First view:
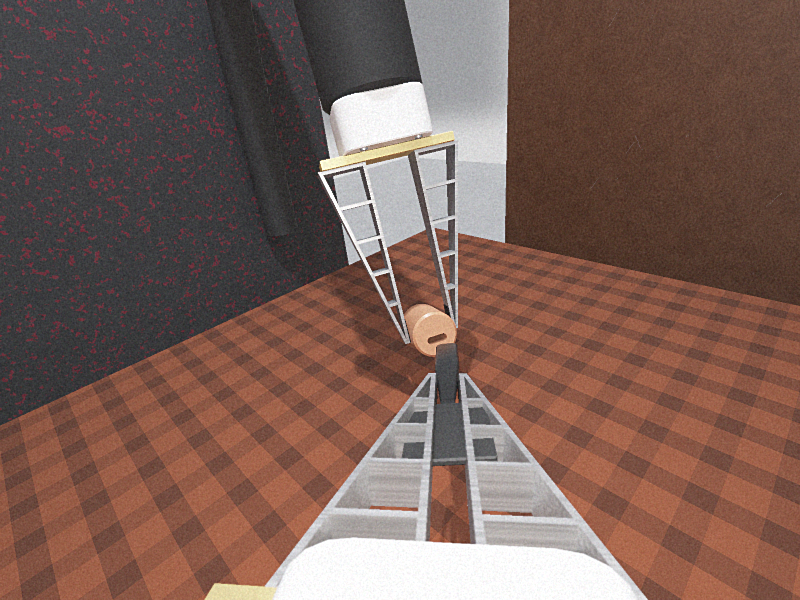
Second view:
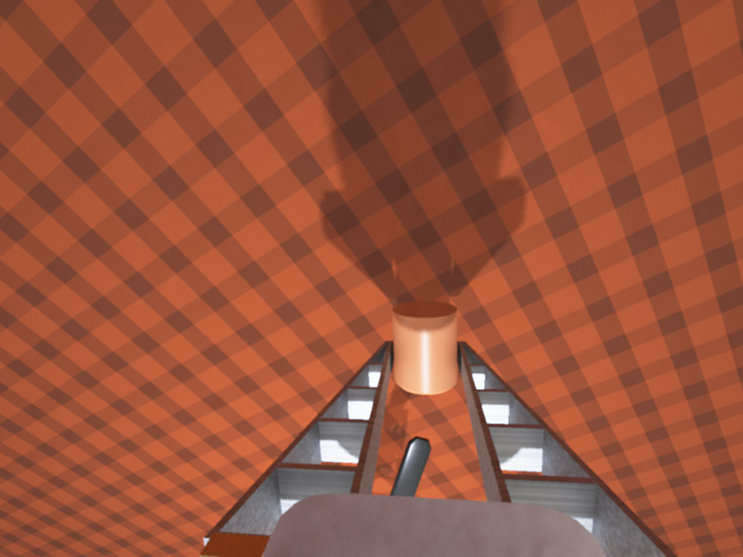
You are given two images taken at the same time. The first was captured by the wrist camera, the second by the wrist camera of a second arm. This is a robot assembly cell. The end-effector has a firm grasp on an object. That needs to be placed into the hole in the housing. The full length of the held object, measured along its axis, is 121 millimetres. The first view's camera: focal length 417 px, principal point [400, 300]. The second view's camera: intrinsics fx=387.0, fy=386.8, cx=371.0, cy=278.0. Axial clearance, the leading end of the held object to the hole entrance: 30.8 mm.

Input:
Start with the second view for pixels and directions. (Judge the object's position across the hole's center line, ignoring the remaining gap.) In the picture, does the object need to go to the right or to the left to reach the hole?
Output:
It needs to go to the right.
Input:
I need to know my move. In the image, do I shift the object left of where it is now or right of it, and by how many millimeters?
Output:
Right of it, 2.6 mm
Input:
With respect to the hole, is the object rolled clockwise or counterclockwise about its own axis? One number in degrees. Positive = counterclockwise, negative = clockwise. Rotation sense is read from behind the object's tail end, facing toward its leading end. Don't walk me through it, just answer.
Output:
-7
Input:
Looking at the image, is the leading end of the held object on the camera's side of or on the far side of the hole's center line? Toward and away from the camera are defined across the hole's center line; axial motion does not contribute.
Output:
camera's side
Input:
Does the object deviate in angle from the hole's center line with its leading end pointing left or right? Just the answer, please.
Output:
right
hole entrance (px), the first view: [437, 338]
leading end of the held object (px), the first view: [446, 345]
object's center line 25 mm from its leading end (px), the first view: [447, 359]
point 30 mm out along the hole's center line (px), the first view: [452, 350]
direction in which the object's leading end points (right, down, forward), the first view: [0.10, -0.20, 0.97]
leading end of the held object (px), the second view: [422, 438]
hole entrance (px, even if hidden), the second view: [426, 378]
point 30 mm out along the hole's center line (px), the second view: [427, 432]
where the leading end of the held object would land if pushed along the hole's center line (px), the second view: [421, 382]
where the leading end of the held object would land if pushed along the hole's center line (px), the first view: [432, 333]
